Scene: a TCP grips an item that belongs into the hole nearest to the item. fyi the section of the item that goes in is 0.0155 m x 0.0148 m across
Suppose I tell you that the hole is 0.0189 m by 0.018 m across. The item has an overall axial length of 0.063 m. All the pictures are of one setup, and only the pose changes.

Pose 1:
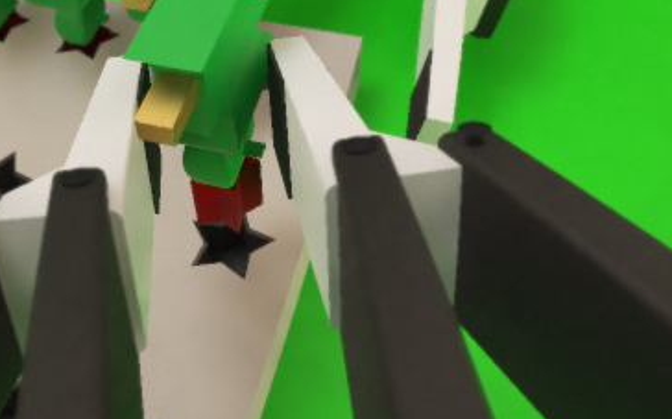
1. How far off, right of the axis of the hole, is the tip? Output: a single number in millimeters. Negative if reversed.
1

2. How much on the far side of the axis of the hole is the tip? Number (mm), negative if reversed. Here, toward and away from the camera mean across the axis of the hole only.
-1
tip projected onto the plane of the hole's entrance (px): [231, 242]

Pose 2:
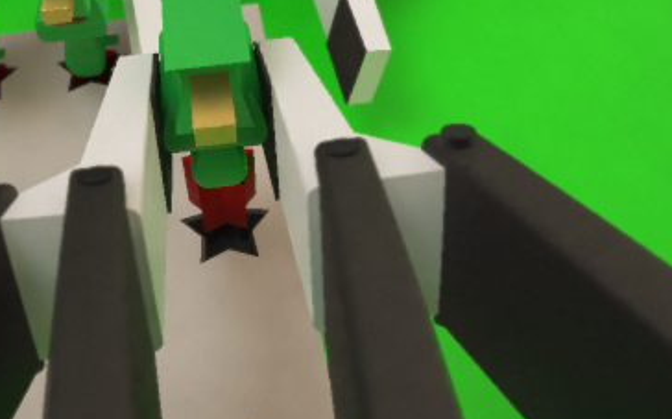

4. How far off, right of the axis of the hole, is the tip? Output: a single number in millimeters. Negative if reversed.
0

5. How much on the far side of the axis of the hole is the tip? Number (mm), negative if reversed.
0
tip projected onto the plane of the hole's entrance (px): [226, 227]

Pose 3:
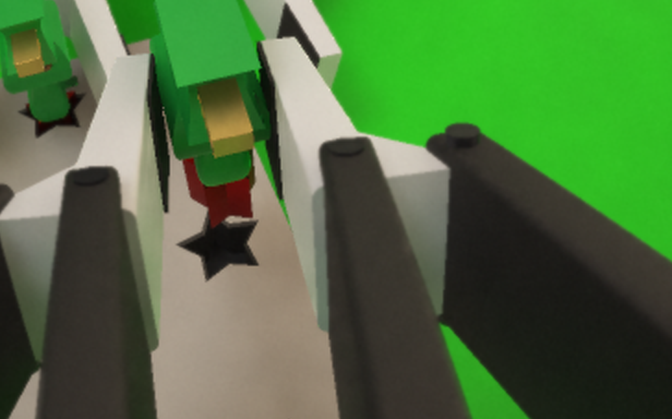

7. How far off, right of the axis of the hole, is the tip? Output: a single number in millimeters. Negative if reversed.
2

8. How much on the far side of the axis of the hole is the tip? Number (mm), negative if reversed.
0
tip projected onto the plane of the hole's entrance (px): [230, 241]

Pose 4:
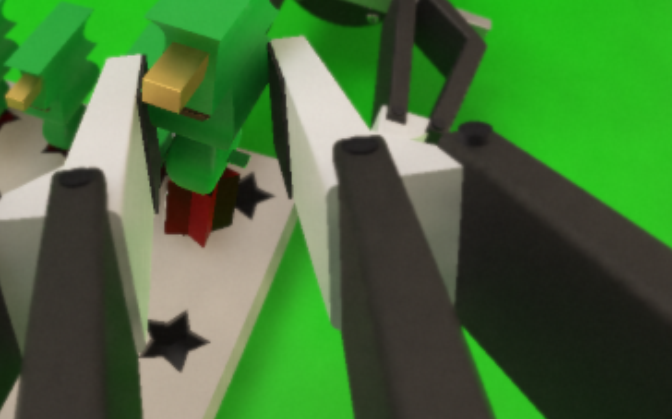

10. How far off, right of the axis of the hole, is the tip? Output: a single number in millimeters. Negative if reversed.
7

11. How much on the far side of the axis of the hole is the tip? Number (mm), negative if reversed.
-5
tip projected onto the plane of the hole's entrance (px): [198, 352]

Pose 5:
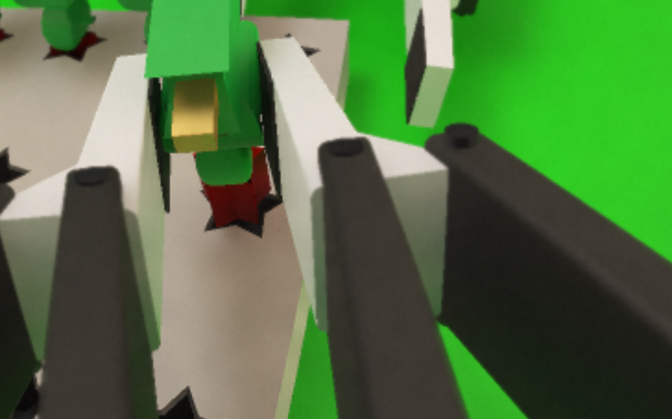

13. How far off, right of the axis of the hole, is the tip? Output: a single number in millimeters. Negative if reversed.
-1

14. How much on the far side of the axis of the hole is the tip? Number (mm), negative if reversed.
-2
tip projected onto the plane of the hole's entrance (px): [239, 212]
